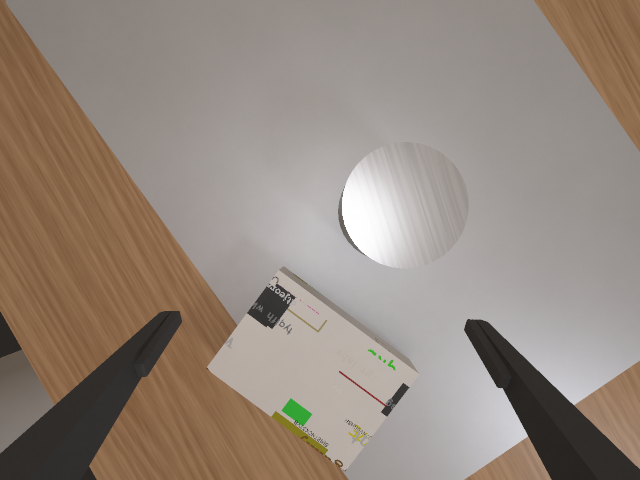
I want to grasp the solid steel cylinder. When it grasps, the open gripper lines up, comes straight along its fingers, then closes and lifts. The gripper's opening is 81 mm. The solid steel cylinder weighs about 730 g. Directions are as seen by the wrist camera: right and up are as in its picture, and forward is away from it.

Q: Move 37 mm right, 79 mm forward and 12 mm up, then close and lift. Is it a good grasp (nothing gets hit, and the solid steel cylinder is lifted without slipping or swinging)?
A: No

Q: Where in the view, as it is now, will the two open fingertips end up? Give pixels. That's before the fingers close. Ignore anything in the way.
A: [314, 257] and [460, 260]

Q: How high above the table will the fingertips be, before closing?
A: 6 mm

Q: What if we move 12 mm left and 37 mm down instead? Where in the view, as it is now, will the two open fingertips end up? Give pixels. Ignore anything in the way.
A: [138, 443] and [421, 453]

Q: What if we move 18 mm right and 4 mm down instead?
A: [244, 329] and [529, 337]
